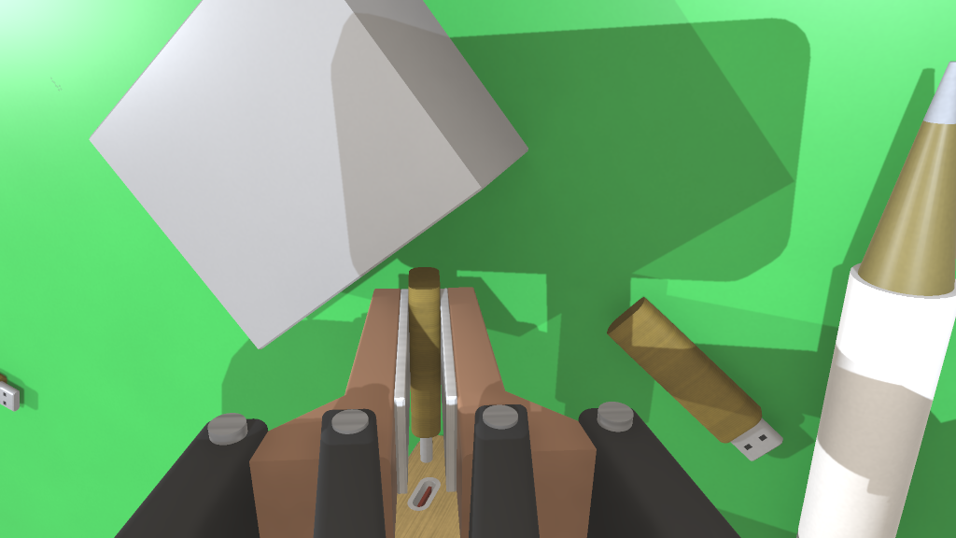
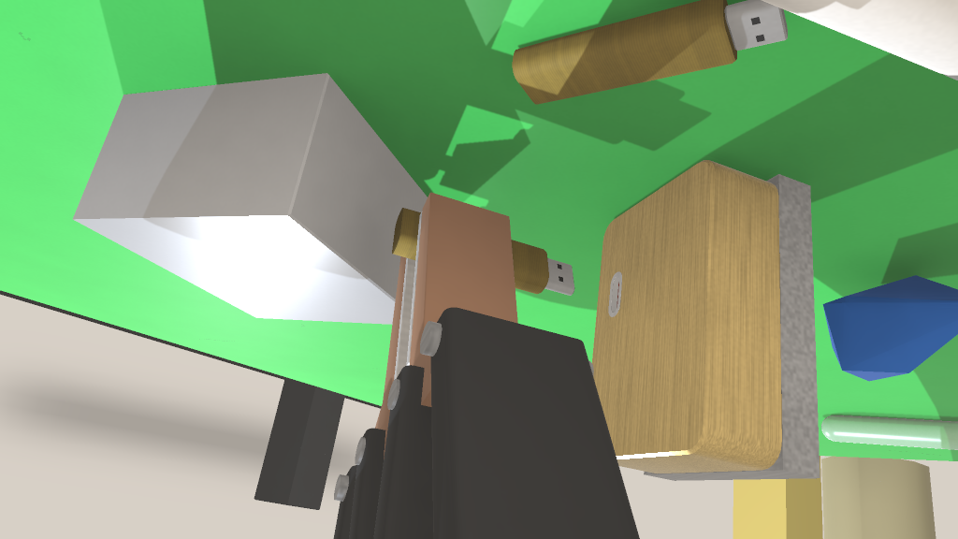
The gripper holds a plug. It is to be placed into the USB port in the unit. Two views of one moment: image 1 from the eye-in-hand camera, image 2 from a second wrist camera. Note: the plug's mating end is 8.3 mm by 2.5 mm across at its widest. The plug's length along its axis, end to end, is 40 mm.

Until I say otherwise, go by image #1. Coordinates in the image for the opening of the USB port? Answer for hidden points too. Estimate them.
[424, 493]
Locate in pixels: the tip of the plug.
[426, 450]
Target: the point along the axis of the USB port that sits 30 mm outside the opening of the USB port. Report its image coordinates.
[422, 374]
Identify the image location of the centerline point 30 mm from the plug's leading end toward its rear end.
[424, 323]
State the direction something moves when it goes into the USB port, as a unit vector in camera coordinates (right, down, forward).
[-0.02, 0.92, 0.39]
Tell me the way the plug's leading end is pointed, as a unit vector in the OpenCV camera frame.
[-0.02, 0.92, 0.39]
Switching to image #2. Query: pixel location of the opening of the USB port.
[615, 294]
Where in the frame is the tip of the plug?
[571, 280]
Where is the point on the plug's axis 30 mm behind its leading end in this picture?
[442, 243]
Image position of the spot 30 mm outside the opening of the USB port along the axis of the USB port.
[492, 258]
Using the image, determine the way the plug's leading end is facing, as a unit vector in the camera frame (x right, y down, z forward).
[0.92, 0.26, 0.28]
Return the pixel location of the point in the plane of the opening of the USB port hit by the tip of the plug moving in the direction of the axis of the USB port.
[616, 293]
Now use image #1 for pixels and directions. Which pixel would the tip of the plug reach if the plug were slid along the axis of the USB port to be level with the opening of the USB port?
[426, 494]
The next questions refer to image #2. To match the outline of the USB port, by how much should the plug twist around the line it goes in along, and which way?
Clockwise, 22.9°.
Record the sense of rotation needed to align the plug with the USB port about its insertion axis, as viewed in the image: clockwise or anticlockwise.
clockwise
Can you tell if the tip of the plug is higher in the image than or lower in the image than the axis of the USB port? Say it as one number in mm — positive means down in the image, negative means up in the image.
-0.2
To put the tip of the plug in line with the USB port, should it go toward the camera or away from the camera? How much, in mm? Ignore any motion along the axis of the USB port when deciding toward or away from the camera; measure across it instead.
Away, 0.6 mm
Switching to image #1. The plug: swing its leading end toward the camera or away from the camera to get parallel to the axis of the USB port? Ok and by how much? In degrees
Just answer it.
0.0°
